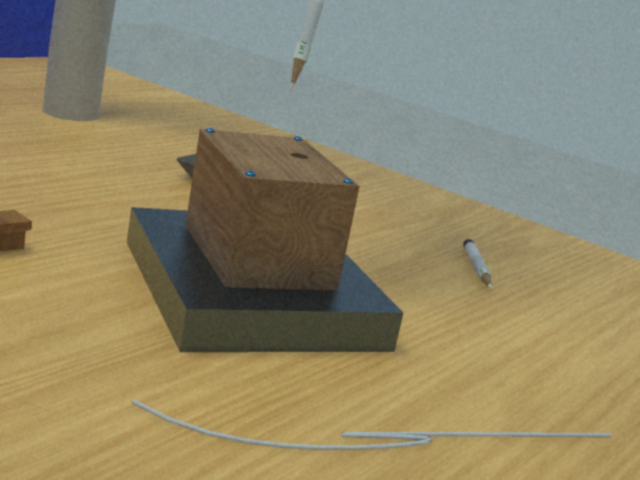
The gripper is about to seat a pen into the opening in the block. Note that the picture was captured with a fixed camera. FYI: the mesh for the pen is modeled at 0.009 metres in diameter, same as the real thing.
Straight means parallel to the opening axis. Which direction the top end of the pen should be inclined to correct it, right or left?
It should be inclined to the left.
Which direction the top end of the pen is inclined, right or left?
It is inclined to the right.
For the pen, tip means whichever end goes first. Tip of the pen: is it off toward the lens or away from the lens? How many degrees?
Toward the lens, 21°
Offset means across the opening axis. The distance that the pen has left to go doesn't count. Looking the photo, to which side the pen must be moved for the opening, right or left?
Right
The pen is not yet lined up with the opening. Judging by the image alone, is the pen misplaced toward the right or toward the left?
Toward the left
